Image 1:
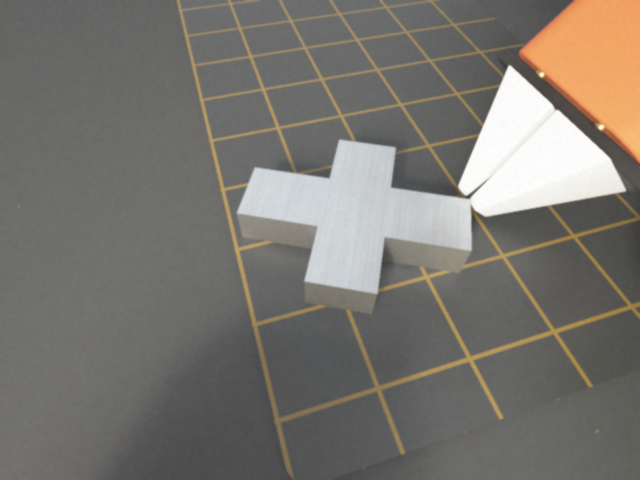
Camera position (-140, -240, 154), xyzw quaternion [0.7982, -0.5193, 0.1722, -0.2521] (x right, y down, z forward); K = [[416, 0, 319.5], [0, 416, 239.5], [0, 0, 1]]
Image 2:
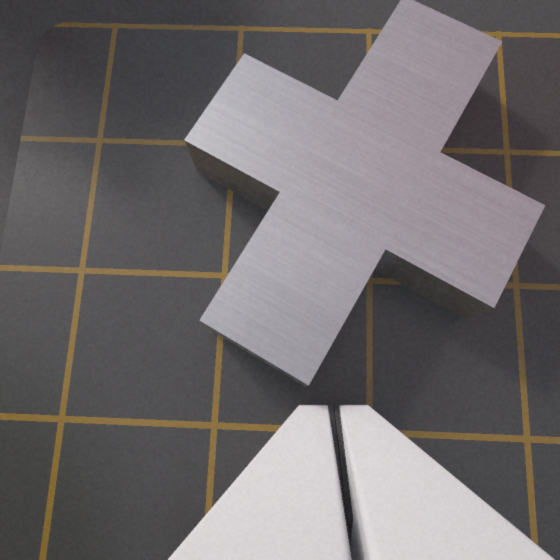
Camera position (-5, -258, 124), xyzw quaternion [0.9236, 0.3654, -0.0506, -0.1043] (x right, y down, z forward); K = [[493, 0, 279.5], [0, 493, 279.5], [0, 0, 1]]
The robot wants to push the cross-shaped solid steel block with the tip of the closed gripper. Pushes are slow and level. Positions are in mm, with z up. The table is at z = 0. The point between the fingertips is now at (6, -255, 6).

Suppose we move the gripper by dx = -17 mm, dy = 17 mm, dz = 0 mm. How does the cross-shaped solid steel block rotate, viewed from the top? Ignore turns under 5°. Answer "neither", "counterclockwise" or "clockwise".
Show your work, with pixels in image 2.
The push goes from (332, 420) to (327, 316).
In image 2, it goes mostly up.
The center of mass is at (355, 187).
The push's line passes left of the center of mass.
Pushing up, left of the center of mass, turns it clockwise.
Answer: clockwise
